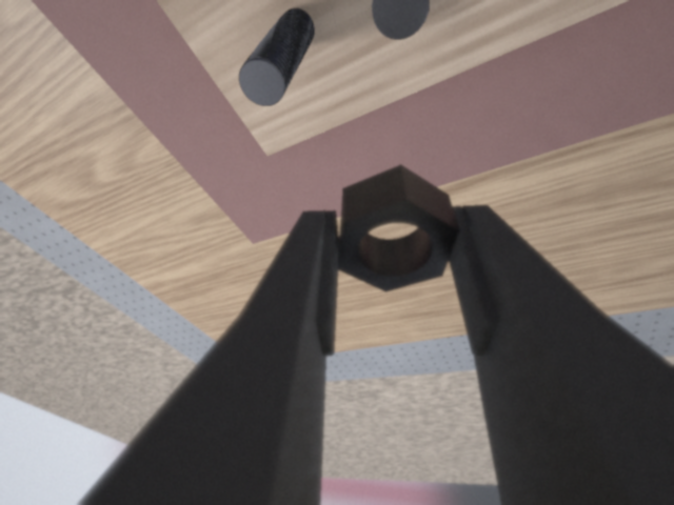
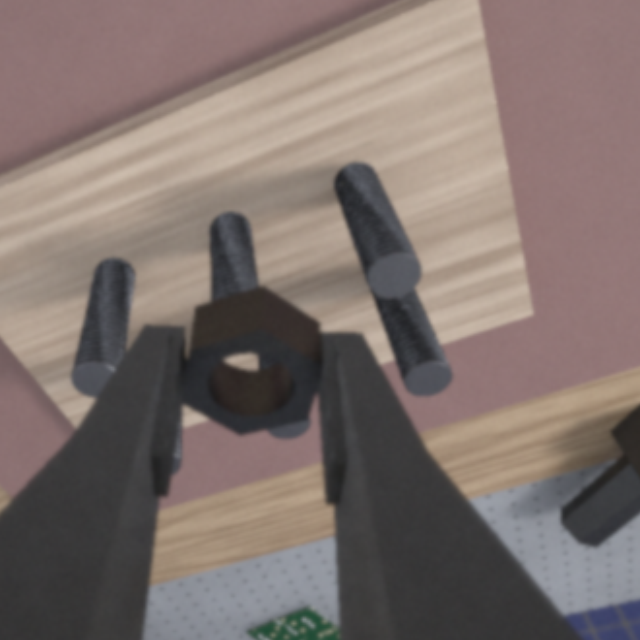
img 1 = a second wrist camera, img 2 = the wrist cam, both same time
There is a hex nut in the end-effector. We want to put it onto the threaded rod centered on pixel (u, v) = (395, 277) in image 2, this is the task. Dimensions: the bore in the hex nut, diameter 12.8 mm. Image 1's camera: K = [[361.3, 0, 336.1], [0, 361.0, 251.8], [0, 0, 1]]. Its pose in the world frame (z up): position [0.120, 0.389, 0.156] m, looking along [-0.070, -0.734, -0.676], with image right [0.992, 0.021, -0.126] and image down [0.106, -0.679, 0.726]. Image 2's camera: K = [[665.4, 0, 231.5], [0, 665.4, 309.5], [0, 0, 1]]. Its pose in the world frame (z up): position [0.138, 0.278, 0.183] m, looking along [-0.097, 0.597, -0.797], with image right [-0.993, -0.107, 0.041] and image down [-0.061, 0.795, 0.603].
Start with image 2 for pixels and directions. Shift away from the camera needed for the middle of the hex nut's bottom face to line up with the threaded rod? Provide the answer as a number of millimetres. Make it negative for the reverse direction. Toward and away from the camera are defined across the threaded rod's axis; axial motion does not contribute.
+21.1
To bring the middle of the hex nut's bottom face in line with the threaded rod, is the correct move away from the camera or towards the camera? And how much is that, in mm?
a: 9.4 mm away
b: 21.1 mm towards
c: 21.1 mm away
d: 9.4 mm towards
c
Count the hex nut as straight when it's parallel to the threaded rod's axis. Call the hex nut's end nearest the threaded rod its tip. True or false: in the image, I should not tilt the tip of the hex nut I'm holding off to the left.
False
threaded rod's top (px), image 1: (261, 84)
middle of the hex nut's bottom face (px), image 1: (391, 214)
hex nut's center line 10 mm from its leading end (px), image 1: (394, 250)
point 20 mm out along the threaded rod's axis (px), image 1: (235, 123)
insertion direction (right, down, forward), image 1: [0.13, -0.73, 0.68]
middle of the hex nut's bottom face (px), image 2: (252, 340)
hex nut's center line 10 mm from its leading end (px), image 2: (250, 385)
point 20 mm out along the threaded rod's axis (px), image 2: (420, 337)
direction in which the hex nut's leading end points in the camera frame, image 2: [0.05, -0.63, 0.78]
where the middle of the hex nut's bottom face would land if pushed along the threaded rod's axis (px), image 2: (241, 230)
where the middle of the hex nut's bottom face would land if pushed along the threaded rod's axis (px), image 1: (394, 127)
